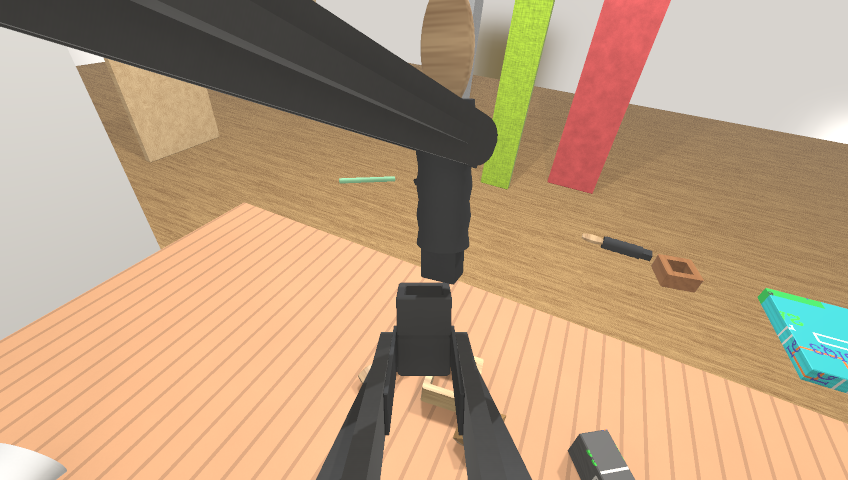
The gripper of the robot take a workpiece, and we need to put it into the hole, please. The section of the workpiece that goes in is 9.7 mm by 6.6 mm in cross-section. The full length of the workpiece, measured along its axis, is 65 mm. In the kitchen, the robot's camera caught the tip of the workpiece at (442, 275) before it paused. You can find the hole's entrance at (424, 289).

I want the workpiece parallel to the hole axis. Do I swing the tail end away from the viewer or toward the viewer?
away
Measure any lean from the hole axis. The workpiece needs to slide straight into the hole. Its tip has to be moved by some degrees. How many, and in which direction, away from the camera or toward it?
8 degrees, toward the camera.
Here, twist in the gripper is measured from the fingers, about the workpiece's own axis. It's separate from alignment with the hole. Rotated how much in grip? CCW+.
+31°
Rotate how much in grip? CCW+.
-31°
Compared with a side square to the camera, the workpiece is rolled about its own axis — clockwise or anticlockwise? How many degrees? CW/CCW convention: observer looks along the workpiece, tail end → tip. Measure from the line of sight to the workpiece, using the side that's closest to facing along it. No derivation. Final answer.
clockwise, 22 degrees
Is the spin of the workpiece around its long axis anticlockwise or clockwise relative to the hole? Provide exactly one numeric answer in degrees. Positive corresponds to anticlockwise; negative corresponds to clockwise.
-26
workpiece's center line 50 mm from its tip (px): (446, 74)
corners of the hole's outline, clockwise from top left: (406, 285), (441, 285), (442, 294), (405, 294)
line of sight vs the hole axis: 68 degrees
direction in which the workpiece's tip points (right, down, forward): [0.00, 0.92, 0.39]
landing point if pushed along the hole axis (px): (441, 290)
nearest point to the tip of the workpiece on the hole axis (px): (424, 275)
